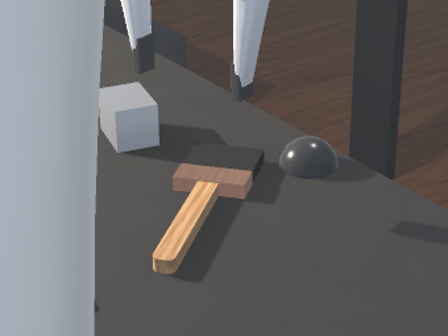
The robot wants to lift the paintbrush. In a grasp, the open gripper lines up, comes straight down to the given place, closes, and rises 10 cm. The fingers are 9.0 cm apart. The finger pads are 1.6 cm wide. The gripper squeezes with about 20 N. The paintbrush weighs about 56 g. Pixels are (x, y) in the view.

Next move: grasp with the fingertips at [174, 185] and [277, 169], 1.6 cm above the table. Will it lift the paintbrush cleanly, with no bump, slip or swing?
No.
